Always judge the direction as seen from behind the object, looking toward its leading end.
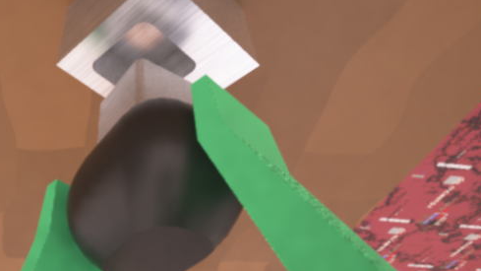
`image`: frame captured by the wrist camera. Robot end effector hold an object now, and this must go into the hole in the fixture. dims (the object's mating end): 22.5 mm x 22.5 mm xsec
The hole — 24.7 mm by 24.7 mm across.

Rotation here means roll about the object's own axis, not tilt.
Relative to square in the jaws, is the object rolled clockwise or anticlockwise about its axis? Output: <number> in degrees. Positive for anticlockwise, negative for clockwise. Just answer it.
12

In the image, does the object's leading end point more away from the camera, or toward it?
away

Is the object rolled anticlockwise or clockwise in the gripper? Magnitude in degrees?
anticlockwise, 12 degrees
